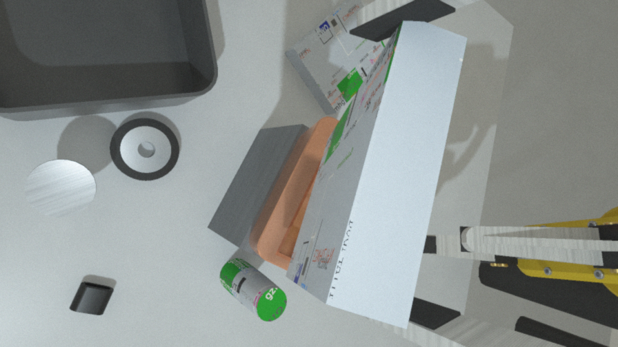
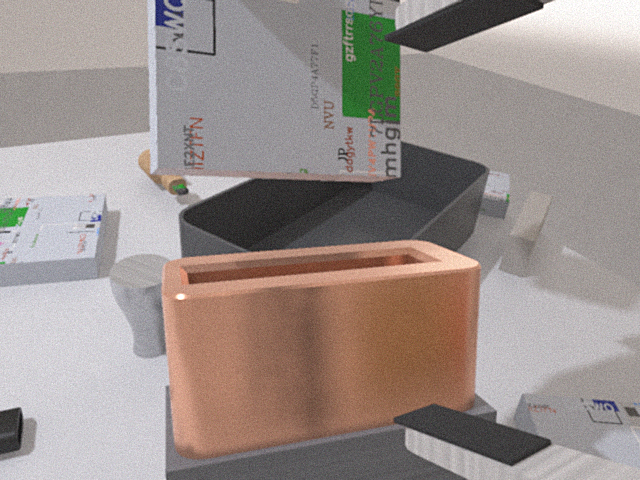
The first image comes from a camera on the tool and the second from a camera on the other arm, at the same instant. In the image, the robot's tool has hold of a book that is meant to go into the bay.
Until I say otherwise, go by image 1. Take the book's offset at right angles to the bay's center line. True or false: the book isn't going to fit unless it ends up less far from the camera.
False
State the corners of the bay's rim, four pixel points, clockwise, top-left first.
[334, 139], [359, 154], [308, 266], [279, 252]
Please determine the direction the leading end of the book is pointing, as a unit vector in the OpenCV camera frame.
[-0.14, 0.23, 0.96]
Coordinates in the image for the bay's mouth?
[321, 201]
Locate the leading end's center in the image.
[324, 209]
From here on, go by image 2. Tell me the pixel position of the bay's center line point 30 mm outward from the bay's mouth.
[309, 164]
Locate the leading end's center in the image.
[281, 175]
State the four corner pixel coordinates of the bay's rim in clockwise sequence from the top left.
[186, 266], [408, 248], [434, 260], [188, 282]
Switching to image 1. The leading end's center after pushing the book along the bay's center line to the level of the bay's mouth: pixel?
[309, 209]
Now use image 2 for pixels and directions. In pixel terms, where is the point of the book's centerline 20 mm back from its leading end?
[280, 108]
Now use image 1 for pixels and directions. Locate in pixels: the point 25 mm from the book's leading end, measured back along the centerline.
[335, 201]
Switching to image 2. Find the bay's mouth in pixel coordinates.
[311, 263]
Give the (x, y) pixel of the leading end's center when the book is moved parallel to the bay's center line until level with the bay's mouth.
[283, 262]
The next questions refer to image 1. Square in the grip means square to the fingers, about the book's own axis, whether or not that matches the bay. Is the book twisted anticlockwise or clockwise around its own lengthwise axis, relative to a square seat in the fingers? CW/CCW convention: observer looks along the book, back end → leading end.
Clockwise
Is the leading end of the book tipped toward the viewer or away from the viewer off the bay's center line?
Away
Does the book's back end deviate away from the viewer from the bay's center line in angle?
No
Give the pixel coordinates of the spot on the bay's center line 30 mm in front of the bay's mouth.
[340, 199]
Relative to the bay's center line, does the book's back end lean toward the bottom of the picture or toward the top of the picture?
Up
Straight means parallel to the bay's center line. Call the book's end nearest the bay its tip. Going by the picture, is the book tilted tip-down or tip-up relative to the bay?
tip-down
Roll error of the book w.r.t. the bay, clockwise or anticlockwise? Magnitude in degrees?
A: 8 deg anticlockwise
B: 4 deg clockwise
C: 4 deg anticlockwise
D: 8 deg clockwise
A
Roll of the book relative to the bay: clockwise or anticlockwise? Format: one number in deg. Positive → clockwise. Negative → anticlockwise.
-8
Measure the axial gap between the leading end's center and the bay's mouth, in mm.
26.6 mm
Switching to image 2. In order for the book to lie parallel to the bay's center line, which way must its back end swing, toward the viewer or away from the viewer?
Toward
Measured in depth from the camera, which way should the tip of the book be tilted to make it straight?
Away from the camera
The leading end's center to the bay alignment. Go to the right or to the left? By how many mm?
Right, 8.4 mm
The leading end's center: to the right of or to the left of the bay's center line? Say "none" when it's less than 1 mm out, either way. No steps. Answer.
Left
